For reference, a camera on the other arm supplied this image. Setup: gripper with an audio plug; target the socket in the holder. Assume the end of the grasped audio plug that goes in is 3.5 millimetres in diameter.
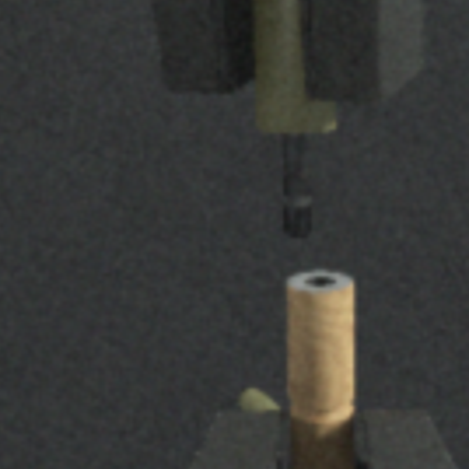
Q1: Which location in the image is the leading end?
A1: (297, 235)
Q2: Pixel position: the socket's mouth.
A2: (320, 281)
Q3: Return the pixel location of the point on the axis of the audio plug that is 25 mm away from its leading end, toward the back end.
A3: (294, 37)
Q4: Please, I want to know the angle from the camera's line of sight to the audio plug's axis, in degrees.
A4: 74 degrees
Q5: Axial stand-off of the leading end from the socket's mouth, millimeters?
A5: 4.9 mm
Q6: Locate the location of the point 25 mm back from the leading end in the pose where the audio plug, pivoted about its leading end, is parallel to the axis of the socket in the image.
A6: (294, 37)
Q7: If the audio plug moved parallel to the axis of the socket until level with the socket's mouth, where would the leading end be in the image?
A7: (298, 272)
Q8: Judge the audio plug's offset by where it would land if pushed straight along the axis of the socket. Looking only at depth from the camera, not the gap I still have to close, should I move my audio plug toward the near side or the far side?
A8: Toward the near side.
